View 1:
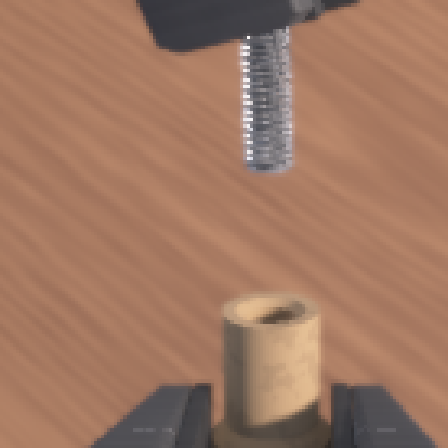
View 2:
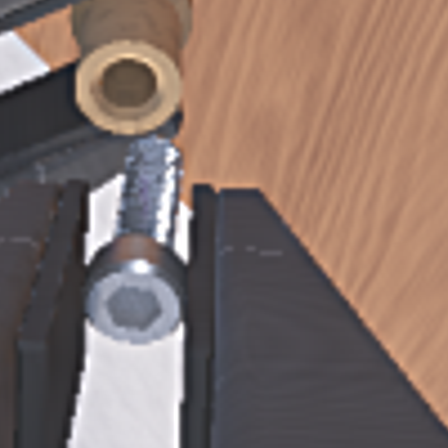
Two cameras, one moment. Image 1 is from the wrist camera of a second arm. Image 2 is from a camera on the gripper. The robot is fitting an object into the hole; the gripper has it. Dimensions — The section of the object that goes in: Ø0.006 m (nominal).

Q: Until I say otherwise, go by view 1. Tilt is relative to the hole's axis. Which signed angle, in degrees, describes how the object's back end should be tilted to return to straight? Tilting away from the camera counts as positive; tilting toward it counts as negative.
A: +4.4°

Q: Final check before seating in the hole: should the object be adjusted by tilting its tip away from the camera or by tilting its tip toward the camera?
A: It should be adjusted by tilting its tip 4.4° toward the camera.

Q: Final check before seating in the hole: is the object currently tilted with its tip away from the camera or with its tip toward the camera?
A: It is tilted with its tip 4.4° away from the camera.

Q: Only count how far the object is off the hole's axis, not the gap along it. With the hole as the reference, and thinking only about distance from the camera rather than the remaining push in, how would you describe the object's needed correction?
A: Closer to the camera

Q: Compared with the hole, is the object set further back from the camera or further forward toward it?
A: Further back

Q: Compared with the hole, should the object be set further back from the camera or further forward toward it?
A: Further forward
